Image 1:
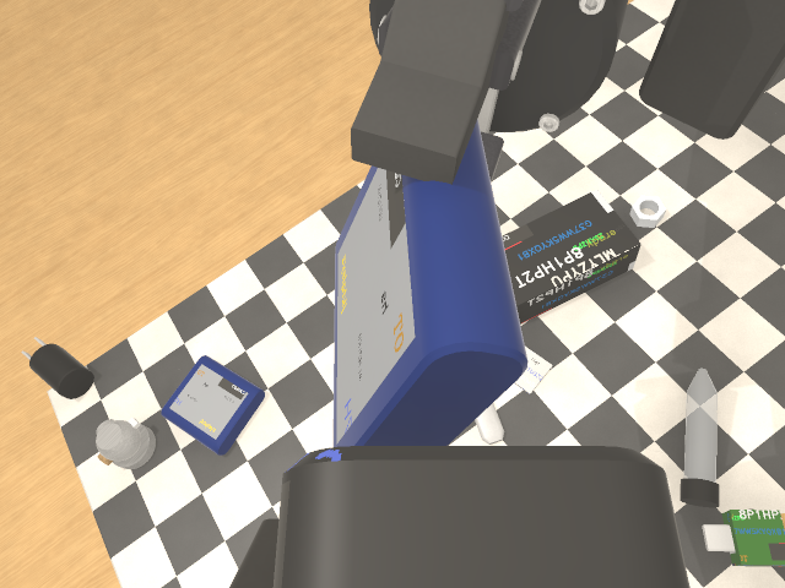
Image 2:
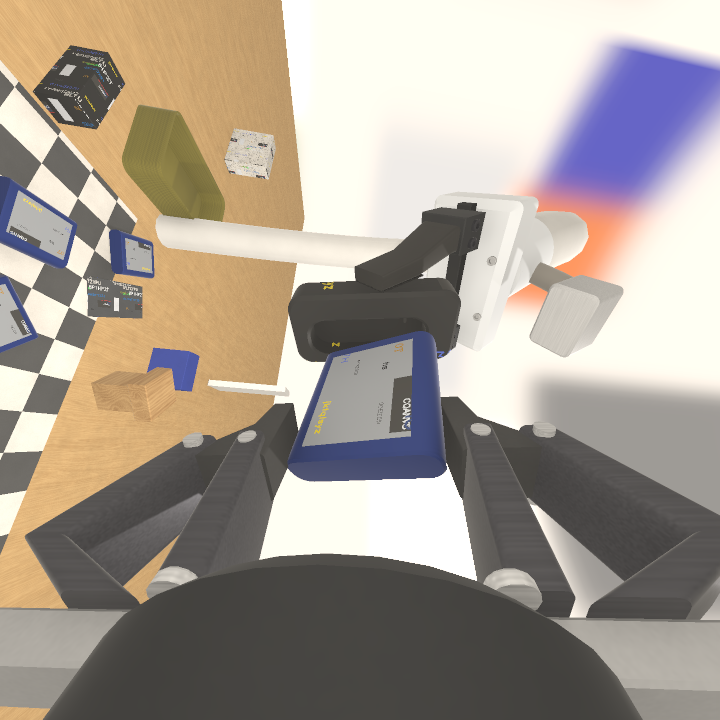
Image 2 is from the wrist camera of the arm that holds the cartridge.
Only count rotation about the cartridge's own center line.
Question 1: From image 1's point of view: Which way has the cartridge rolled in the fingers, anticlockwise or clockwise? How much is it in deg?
Clockwise, 19°
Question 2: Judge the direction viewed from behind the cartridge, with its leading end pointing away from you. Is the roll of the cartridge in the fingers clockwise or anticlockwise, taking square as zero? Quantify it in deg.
Anticlockwise, 19°
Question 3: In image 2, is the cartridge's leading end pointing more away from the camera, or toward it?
Away
